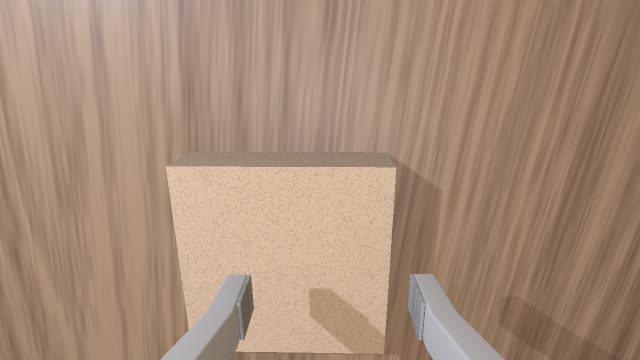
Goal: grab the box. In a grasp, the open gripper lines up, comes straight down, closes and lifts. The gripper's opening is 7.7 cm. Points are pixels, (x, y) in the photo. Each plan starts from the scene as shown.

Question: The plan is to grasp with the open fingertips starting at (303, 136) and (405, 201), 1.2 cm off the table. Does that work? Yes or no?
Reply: No

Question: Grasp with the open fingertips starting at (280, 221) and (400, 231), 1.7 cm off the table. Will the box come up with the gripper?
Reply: No

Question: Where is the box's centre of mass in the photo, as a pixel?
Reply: (287, 253)
